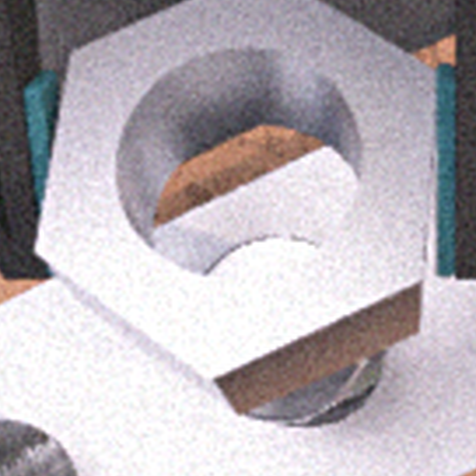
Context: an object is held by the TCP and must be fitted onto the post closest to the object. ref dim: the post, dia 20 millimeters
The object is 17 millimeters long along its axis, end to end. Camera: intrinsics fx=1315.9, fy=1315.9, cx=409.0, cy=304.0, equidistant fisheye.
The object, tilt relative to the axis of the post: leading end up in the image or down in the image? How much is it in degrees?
down, 10°

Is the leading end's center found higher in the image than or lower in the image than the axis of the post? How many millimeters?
higher, 8.8 mm
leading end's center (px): [260, 226]
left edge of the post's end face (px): [189, 327]
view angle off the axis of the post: 8°
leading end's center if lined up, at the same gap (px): [264, 319]
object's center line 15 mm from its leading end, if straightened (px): [236, 198]
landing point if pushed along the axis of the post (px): [272, 241]
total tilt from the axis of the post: 10°
